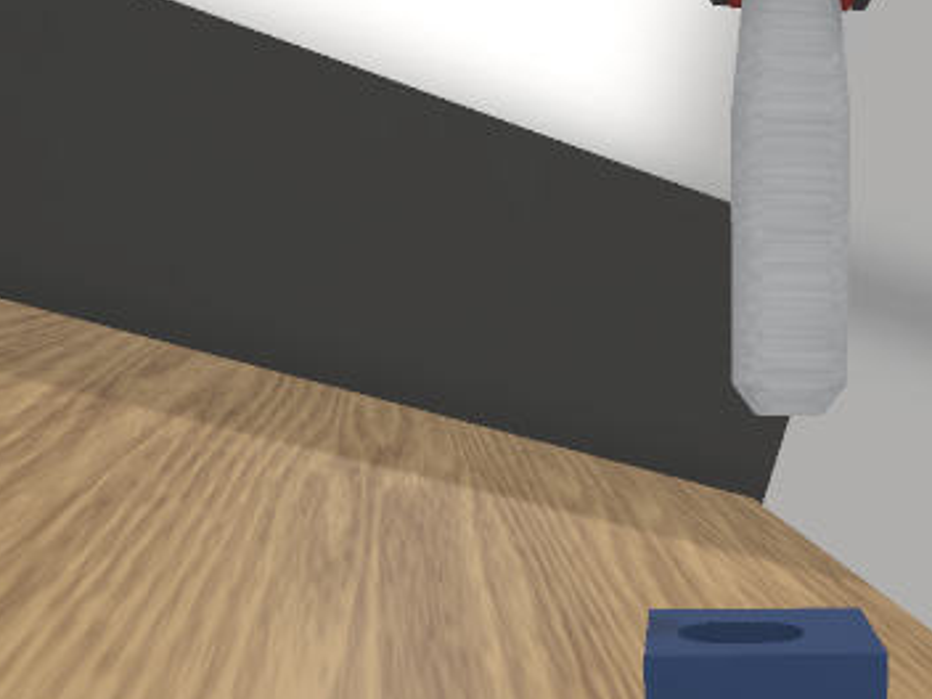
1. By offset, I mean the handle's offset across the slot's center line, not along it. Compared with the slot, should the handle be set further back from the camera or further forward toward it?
Further forward
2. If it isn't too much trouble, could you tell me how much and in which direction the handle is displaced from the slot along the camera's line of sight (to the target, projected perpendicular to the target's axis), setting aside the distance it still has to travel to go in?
10 mm away from the camera
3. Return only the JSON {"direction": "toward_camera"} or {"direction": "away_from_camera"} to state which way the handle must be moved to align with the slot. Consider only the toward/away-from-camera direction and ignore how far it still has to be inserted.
{"direction": "toward_camera"}
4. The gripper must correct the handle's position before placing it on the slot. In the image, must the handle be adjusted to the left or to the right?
To the left
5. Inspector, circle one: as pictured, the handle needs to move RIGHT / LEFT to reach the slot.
Left
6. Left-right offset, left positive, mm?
-6 mm
